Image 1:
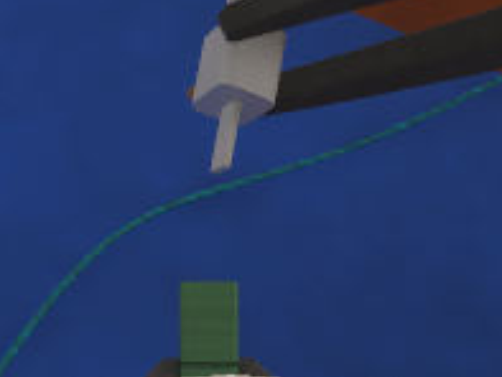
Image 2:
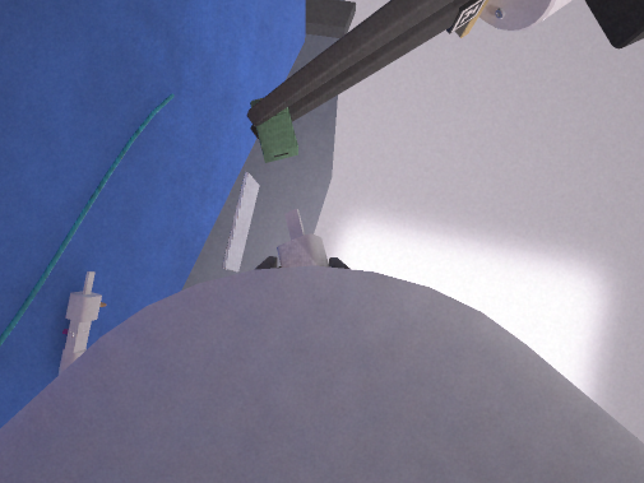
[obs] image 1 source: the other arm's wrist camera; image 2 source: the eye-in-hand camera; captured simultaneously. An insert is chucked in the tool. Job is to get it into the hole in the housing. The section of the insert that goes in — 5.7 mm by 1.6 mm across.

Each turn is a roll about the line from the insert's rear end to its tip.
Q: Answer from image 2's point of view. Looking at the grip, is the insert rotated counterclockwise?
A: yes
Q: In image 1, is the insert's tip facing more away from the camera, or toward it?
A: toward
